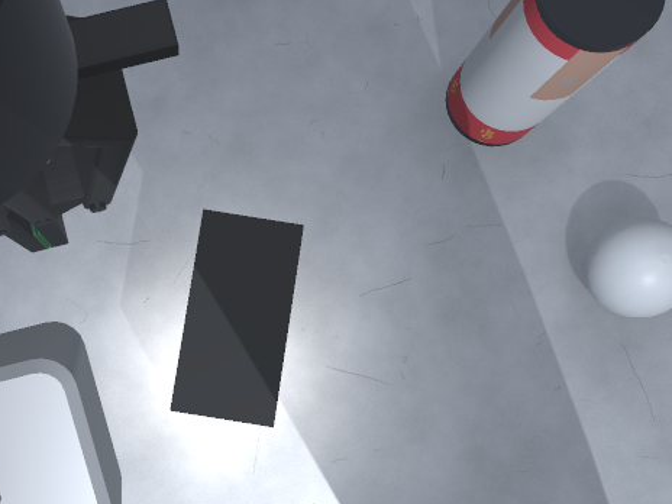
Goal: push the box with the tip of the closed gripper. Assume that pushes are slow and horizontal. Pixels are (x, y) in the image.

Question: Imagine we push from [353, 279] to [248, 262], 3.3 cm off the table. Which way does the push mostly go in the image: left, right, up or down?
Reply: left

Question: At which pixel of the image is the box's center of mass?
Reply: [234, 325]

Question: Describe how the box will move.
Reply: It slides, and turns counterclockwise by about 45° (seen from above).
